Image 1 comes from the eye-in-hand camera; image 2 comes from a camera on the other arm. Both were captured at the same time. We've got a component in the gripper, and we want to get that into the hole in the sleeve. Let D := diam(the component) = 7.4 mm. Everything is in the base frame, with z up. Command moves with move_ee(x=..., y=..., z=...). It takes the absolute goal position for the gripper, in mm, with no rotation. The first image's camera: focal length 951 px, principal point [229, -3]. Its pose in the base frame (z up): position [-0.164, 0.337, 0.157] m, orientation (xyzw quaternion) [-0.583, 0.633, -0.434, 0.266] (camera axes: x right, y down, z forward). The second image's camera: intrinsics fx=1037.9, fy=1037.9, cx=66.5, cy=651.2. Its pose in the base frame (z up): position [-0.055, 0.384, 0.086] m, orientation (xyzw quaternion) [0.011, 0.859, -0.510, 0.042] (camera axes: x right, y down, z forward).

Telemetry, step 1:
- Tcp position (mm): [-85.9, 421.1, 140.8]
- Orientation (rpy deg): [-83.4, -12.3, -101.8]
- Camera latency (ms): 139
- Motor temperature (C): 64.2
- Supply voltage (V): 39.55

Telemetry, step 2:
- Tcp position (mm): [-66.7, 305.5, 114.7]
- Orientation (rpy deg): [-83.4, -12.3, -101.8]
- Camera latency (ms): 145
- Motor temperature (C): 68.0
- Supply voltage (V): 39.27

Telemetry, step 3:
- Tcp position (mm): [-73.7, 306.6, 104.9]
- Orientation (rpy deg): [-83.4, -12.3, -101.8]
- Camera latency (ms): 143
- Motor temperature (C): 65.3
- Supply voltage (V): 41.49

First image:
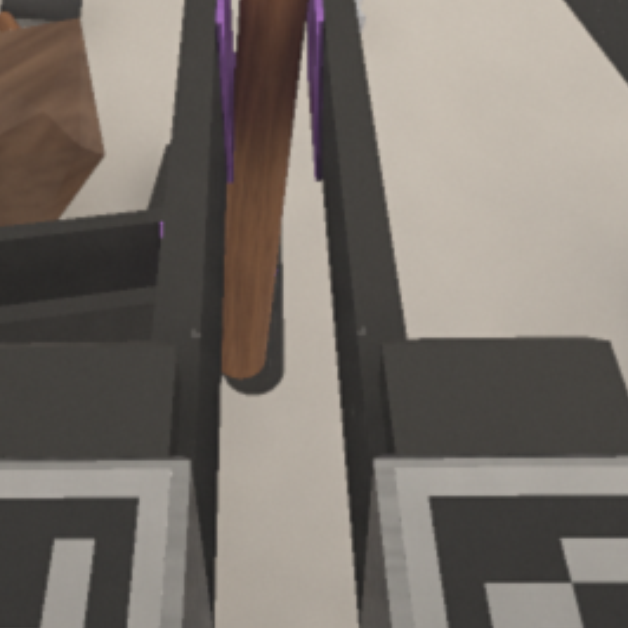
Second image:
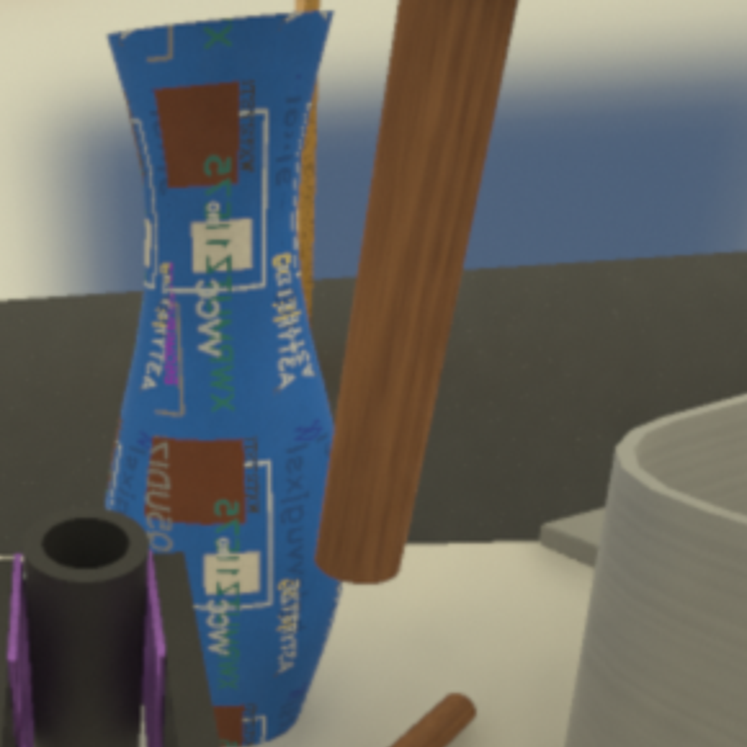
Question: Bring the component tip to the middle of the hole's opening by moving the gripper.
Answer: move_ee(x=-49.9, y=301.1, z=106.3)
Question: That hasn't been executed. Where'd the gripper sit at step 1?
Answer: [-85.9, 421.1, 140.8]
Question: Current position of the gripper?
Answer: [-73.7, 306.6, 104.9]
